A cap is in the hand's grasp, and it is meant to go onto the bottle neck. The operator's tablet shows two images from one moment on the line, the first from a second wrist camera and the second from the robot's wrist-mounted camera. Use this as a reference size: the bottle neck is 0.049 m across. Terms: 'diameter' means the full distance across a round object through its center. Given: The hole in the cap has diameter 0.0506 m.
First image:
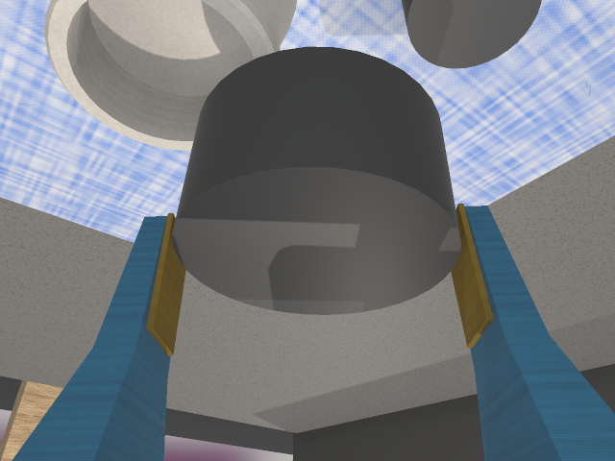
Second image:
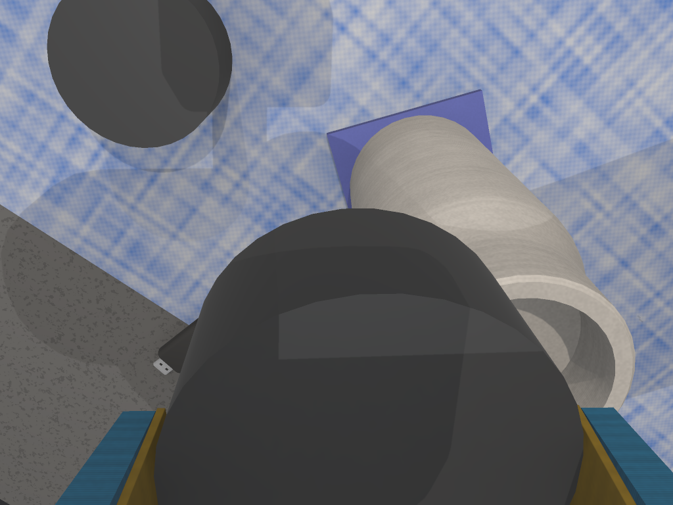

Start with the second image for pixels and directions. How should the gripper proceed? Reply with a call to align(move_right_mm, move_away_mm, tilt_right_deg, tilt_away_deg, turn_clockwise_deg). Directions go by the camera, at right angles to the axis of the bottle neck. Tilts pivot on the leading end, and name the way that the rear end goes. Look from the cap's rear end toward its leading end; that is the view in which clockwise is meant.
align(27.3, 23.5, -2, 0, 0)
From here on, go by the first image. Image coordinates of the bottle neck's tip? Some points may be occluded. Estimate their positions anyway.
(166, 75)
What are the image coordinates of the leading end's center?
(318, 150)
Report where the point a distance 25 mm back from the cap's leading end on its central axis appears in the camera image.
(315, 242)
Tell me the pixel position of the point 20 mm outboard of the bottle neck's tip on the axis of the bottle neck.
(148, 140)
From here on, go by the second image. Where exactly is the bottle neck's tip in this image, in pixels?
(515, 385)
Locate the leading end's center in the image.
(354, 356)
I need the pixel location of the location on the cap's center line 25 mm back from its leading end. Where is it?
(369, 461)
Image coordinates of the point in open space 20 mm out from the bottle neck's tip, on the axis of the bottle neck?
(550, 458)
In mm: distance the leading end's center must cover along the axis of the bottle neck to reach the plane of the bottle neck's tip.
10 mm
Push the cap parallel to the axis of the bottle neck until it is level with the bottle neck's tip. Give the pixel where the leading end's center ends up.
(351, 326)
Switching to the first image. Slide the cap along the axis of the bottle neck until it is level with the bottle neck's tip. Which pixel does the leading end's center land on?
(318, 120)
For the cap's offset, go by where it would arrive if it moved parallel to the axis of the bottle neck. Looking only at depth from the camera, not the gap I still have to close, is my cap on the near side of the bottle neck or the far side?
It's on the far side.
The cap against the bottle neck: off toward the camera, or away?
away
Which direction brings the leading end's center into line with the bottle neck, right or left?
Left
